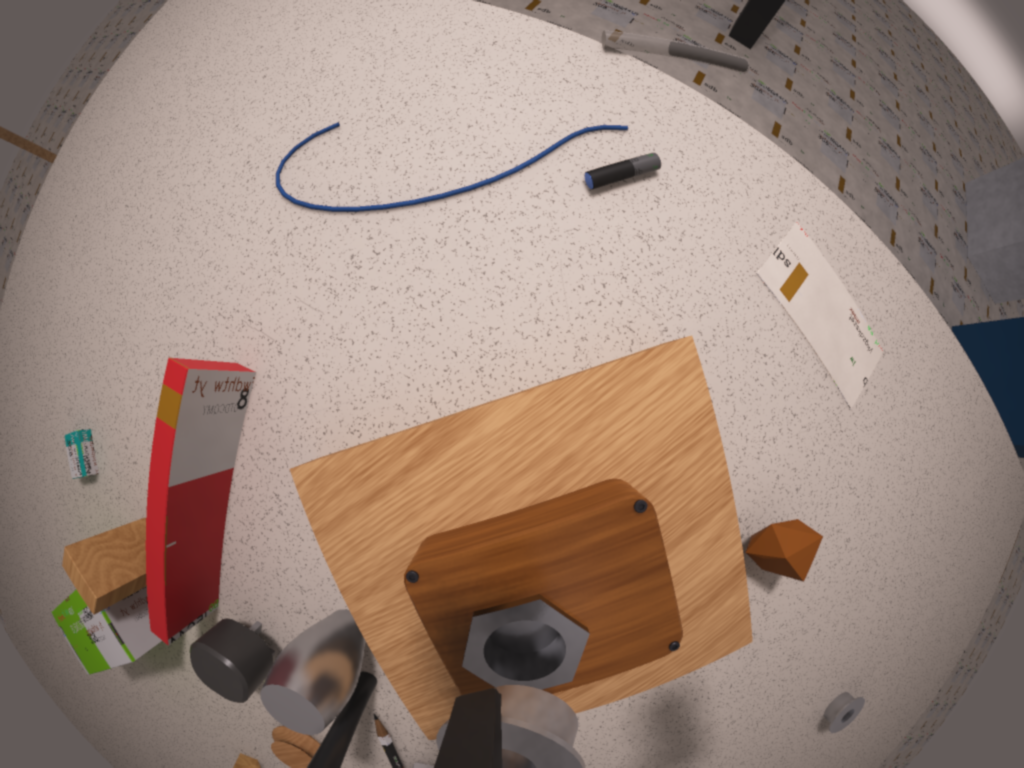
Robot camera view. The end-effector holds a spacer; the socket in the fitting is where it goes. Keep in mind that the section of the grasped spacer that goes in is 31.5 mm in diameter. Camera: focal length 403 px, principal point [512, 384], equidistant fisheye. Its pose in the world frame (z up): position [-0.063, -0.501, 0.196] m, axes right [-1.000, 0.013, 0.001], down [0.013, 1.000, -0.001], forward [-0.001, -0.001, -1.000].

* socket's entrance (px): [524, 652]
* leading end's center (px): [527, 718]
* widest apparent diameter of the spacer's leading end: 101 px
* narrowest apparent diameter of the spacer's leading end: 57 px
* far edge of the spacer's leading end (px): [529, 744]
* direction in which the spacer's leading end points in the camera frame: [0.31, -0.06, 0.95]
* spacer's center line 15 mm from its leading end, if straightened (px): [529, 752]
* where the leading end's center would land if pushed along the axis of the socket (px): [524, 648]
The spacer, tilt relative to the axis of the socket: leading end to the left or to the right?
right
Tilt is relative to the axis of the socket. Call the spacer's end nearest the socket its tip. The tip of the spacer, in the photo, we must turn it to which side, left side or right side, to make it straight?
left
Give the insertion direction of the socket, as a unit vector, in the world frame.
[0.00, 0.00, -1.00]
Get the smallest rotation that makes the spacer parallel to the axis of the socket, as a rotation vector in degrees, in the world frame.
[3, -18, 0]
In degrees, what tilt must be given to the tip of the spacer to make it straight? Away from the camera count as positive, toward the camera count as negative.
+2.8°
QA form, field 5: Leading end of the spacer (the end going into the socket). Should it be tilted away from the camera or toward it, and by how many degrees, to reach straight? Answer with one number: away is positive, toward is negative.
2.8°
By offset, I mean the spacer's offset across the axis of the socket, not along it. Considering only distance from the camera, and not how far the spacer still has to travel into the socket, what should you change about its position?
Move it farther from the camera
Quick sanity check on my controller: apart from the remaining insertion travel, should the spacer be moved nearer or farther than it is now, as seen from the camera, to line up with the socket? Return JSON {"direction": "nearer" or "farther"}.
{"direction": "farther"}
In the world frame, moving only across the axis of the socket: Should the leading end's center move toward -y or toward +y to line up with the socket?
+y
